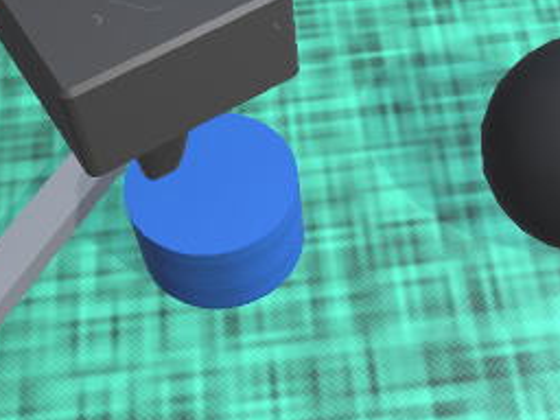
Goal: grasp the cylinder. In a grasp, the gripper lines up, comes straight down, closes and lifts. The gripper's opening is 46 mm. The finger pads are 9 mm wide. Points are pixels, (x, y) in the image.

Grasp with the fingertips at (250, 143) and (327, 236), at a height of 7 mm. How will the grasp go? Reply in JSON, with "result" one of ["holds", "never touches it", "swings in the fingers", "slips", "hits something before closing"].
{"result": "slips"}
